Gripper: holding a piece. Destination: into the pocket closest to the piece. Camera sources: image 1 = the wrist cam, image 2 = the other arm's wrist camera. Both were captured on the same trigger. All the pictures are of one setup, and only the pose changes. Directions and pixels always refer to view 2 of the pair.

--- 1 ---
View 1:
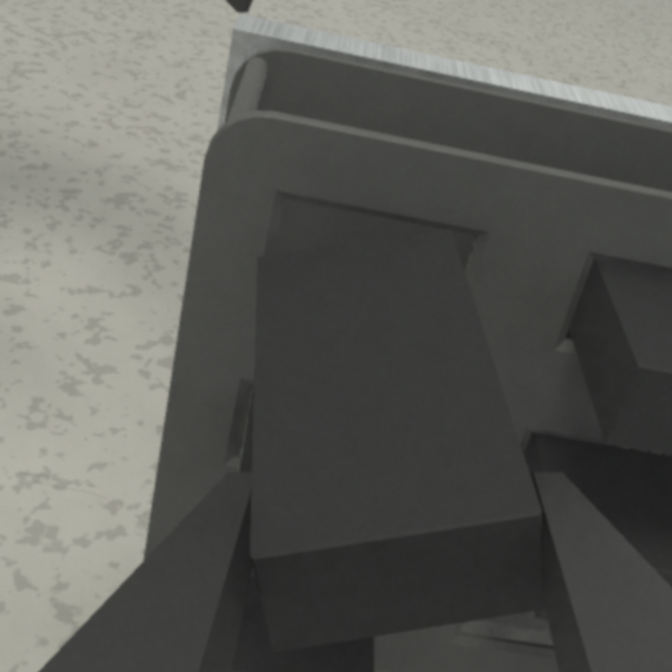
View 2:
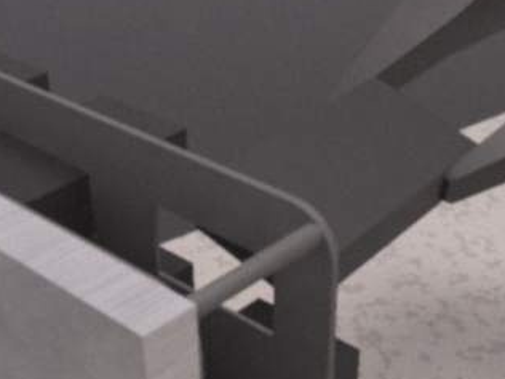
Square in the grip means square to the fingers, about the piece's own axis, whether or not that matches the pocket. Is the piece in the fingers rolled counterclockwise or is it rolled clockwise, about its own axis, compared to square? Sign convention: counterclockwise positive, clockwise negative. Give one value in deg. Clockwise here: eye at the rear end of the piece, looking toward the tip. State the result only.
6

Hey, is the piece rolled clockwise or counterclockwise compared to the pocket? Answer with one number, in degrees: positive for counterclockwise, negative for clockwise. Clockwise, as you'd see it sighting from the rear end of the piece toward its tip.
19

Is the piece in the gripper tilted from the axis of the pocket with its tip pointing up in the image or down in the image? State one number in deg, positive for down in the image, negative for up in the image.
3

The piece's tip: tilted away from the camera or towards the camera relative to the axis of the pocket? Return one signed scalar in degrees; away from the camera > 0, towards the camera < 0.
-4
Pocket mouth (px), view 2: (218, 263)
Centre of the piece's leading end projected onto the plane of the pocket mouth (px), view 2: (225, 262)

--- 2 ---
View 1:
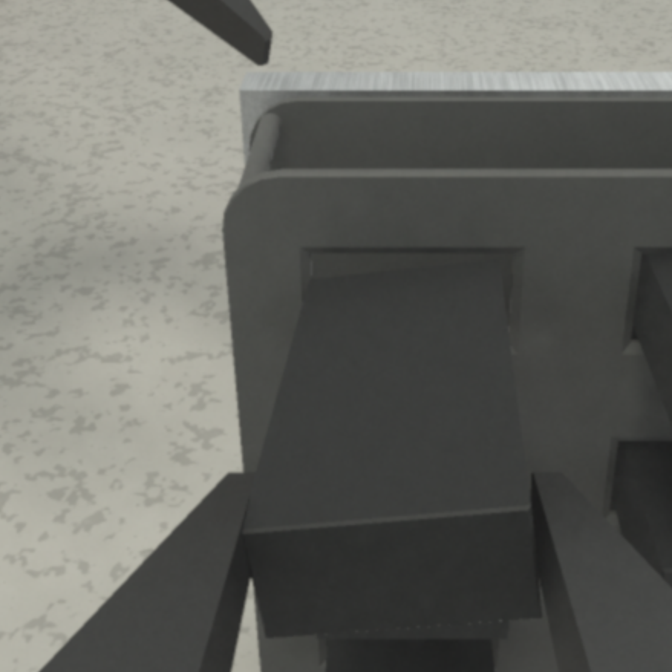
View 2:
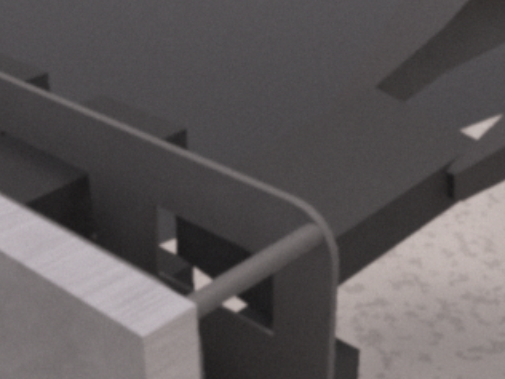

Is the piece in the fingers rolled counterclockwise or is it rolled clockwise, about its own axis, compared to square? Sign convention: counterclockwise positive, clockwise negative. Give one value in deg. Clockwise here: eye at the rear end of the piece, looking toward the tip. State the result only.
8

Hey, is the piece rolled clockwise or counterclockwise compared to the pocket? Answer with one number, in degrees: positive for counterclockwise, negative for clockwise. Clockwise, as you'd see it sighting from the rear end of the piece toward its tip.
8

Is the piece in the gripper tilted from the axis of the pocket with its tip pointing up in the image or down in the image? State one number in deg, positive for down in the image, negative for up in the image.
2

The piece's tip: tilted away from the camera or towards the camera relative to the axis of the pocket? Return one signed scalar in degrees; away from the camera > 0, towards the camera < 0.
5

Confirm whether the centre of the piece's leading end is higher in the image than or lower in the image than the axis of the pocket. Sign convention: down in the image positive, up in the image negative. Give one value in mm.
0.8
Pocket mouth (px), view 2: (218, 263)
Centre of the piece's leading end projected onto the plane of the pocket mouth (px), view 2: (219, 266)

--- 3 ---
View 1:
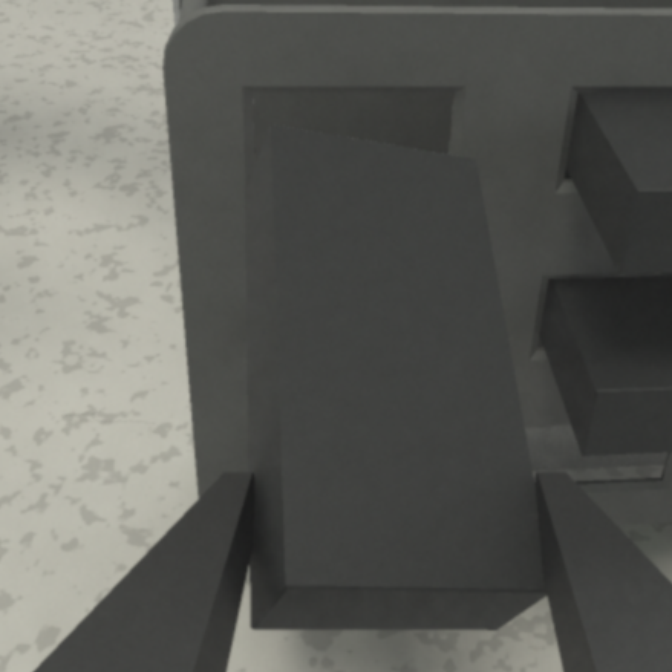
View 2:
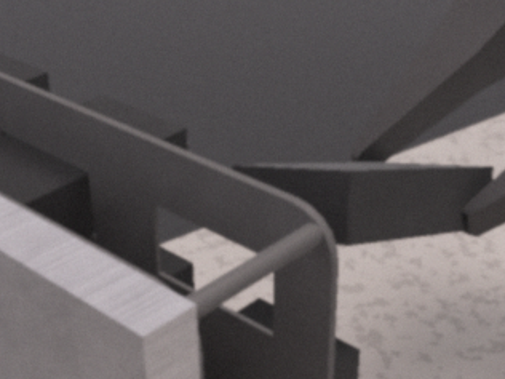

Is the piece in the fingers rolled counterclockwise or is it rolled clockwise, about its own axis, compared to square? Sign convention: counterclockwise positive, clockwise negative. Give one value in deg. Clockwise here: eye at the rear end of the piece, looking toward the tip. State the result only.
-20

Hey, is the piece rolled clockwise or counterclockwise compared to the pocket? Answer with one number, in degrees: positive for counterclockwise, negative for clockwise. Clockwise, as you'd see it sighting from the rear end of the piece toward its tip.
-15

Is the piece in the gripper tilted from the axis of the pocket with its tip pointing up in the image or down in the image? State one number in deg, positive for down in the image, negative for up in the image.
-15

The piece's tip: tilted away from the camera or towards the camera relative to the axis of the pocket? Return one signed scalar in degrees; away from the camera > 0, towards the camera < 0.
-15

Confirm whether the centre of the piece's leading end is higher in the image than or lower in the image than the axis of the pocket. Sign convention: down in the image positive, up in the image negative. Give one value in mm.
-4.5
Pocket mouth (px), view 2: (218, 263)
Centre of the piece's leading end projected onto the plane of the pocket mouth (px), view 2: (220, 241)

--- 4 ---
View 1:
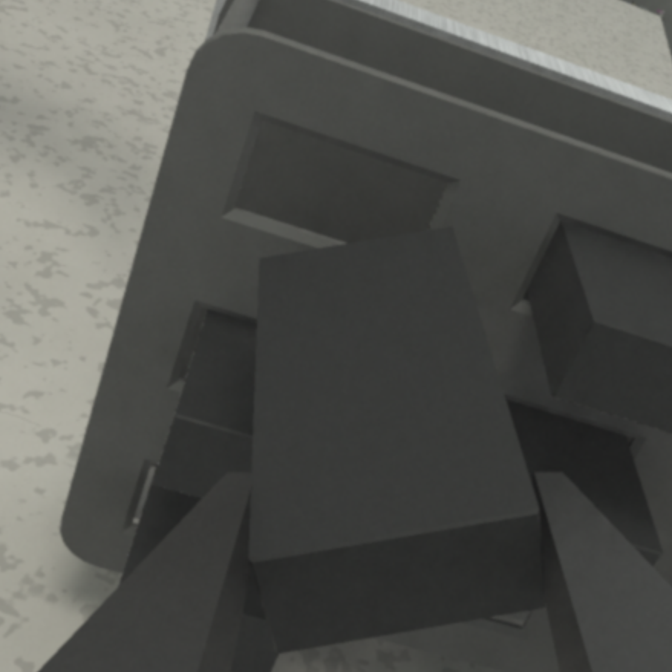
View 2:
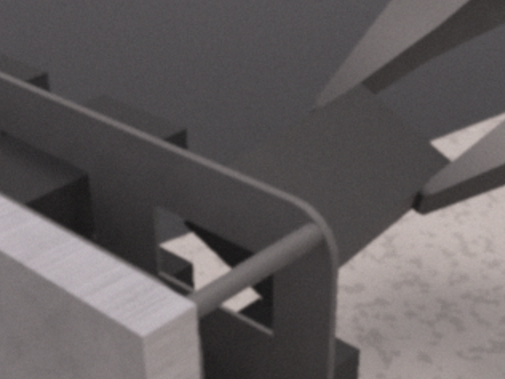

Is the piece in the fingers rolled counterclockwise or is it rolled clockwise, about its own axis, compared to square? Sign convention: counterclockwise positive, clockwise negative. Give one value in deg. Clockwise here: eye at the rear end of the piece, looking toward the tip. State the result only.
8

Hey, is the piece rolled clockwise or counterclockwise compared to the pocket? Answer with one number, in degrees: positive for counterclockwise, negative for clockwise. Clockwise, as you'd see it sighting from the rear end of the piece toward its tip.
28

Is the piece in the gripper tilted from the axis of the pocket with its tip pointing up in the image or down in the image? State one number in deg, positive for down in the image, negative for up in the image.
4

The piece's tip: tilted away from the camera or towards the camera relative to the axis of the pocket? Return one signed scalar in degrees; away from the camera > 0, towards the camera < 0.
-4

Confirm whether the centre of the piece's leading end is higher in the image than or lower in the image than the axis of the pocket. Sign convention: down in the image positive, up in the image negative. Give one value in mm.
0.0
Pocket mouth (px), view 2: (218, 263)
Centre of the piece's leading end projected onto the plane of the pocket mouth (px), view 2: (196, 276)

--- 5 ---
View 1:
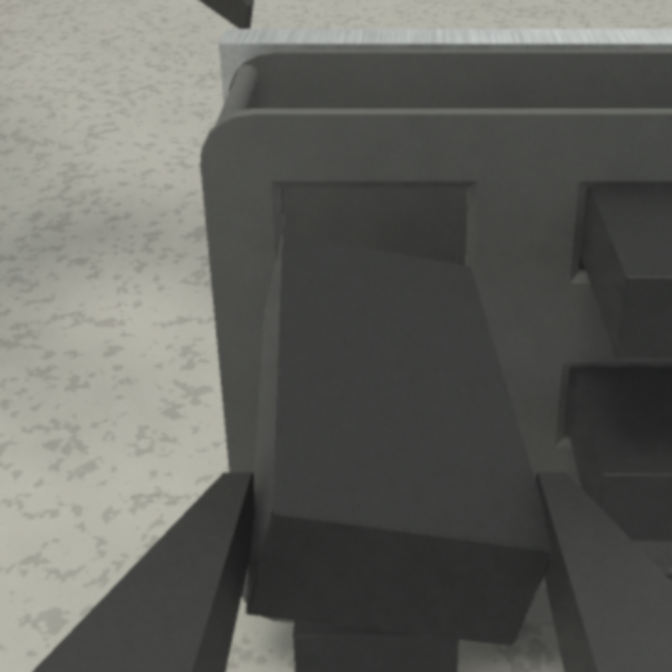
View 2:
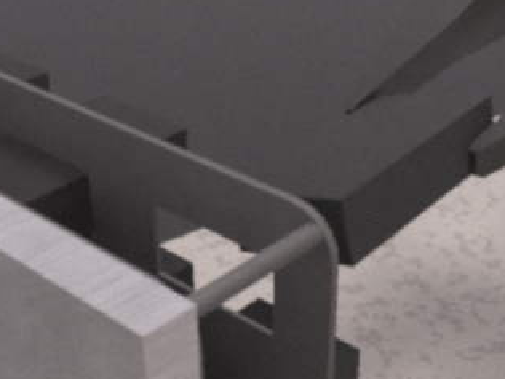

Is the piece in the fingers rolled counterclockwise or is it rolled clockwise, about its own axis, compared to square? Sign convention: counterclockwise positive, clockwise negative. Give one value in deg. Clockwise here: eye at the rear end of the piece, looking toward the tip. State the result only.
-14

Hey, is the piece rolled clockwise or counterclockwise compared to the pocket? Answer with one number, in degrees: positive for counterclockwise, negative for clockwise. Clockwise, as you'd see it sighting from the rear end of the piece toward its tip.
-14

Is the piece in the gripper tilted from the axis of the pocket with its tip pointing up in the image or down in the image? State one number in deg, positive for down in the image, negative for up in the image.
3

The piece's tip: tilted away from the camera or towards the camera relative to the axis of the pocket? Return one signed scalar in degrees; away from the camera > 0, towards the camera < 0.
-4

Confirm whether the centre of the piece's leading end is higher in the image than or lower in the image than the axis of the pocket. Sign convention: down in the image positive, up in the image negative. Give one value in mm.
0.9
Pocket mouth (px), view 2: (218, 263)
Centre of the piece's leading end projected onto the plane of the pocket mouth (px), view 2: (222, 265)

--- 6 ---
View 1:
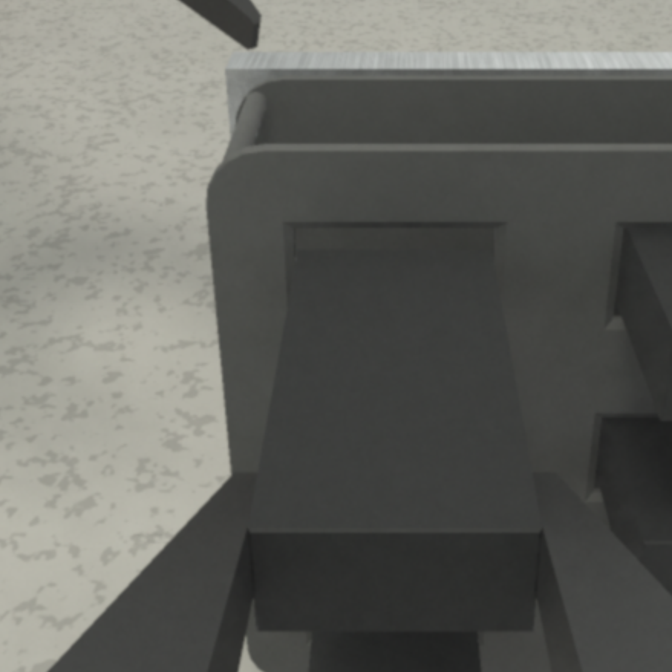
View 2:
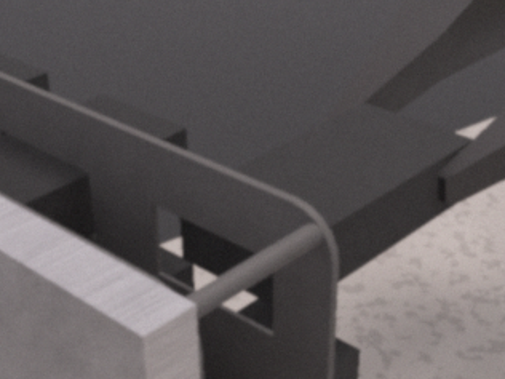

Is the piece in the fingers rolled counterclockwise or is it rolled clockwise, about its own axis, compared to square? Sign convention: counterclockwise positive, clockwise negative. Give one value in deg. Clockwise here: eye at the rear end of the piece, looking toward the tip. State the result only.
0

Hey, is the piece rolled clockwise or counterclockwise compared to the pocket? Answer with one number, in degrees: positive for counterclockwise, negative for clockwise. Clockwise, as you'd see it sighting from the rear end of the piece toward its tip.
0

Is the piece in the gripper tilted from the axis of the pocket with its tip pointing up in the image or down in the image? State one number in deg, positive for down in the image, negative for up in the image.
0

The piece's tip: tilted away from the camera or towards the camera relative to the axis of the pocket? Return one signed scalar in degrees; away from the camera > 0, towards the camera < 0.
0

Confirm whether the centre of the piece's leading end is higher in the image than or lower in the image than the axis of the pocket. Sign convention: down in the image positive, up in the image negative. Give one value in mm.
0.0
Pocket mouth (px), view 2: (218, 263)
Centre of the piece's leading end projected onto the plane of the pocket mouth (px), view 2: (218, 263)
